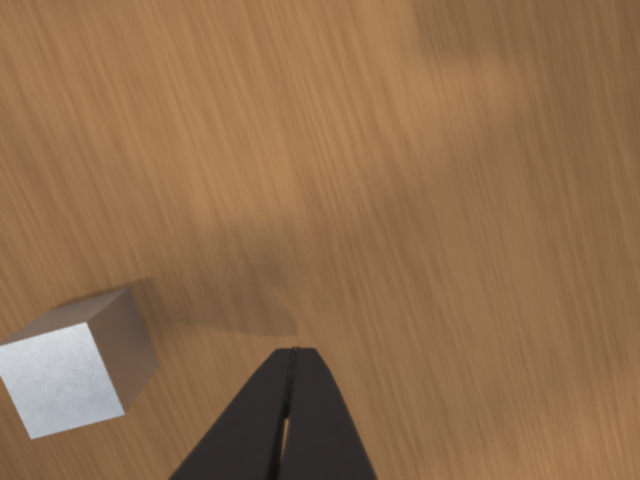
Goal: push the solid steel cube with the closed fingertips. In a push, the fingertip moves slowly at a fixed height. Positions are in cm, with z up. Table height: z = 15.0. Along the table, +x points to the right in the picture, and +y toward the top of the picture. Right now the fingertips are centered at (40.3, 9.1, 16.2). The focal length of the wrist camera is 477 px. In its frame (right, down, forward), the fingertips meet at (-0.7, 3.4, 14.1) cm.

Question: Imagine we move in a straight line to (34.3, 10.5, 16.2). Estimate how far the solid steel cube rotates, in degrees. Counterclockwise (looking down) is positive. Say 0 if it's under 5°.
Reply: 42

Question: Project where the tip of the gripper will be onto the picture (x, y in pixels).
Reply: (90, 310)
